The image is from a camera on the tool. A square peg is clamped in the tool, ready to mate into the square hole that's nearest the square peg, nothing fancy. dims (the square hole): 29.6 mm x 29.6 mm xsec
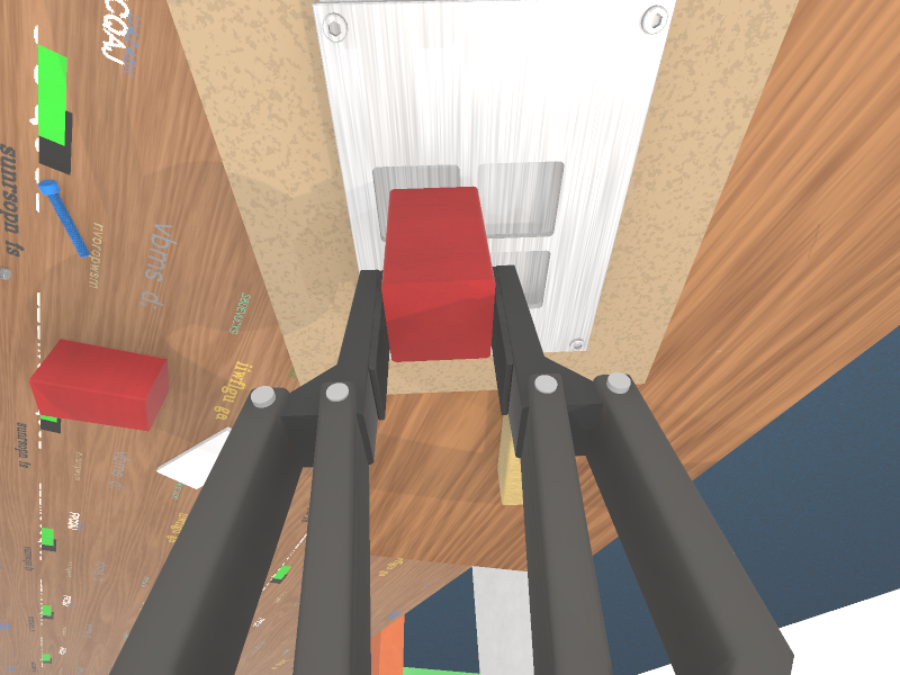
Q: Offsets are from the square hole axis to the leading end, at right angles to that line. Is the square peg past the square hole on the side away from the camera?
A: Yes
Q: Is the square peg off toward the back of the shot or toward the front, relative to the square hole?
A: Toward the back
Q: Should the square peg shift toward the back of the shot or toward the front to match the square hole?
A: Toward the front
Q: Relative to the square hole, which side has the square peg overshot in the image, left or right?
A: Right
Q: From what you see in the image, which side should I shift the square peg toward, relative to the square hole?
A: The left
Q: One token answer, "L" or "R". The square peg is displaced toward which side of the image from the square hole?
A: R
